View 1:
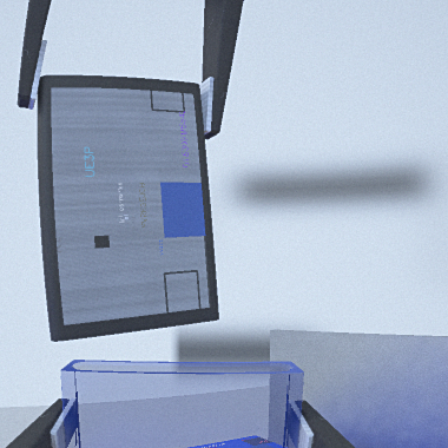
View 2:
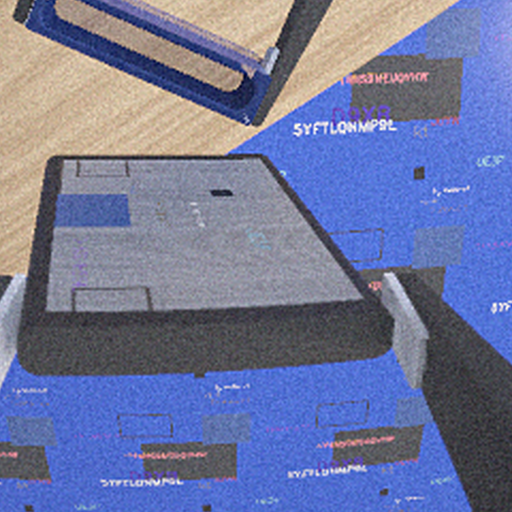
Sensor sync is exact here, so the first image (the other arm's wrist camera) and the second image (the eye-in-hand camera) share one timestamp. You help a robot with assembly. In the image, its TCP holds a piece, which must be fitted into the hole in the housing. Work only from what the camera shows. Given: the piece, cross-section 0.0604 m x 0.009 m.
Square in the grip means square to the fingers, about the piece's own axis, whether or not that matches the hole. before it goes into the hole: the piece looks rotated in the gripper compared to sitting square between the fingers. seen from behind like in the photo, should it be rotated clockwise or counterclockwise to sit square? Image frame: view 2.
counterclockwise

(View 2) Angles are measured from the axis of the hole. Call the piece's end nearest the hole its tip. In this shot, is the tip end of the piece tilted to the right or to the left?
It's tilted to the left.

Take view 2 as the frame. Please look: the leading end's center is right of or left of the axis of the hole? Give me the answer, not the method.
Right

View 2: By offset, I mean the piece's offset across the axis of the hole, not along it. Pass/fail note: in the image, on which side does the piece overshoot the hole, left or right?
Right

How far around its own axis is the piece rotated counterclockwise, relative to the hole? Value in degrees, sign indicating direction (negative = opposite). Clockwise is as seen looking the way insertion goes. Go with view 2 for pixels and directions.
23

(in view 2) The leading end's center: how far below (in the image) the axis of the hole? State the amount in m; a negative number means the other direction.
0.0304

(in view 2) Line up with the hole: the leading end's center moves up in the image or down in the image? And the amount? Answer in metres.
Up, 0.0304 m
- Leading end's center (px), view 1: (138, 329)
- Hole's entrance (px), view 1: (182, 367)
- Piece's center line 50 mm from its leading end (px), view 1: (127, 183)
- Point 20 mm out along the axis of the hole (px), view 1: (182, 296)
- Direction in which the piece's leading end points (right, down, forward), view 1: [0.08, 0.99, 0.09]
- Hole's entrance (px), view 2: (148, 52)
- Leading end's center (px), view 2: (160, 170)
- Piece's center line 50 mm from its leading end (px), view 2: (183, 248)
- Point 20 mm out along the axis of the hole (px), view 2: (148, 65)
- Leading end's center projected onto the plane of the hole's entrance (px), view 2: (159, 163)
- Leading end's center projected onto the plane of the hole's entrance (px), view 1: (138, 349)
